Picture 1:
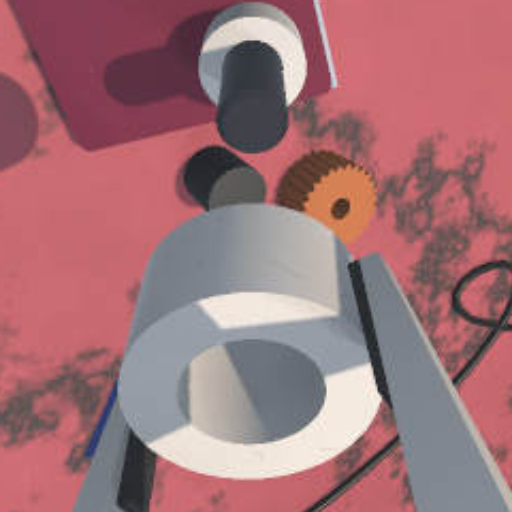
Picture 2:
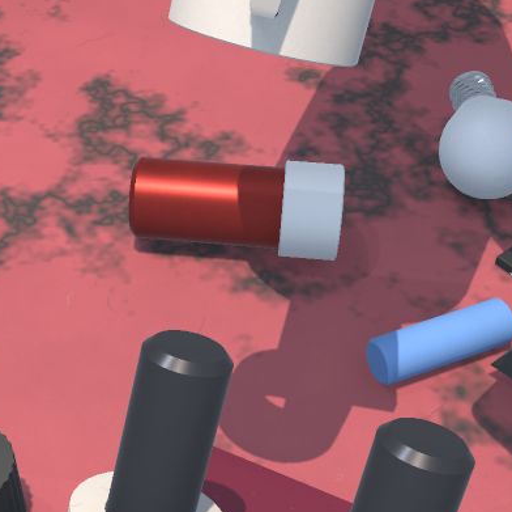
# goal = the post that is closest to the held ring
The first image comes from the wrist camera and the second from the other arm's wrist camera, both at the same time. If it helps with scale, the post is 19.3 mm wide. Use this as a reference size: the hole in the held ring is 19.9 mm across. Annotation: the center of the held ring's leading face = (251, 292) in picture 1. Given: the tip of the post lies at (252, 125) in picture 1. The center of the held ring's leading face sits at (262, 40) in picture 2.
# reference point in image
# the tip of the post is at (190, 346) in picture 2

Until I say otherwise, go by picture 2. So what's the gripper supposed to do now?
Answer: It's lined up and straight, so slide it straight on.
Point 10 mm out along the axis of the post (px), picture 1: (252, 143)
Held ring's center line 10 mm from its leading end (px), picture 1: (251, 341)
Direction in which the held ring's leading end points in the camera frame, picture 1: [-0.03, -0.42, 0.91]
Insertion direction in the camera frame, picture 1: [-0.03, -0.42, 0.91]
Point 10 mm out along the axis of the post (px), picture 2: (200, 301)
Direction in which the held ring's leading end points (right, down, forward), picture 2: [-0.22, 0.90, 0.37]
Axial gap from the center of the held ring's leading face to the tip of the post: 61 mm
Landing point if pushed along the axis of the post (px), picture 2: (189, 346)
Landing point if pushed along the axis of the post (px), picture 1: (252, 125)
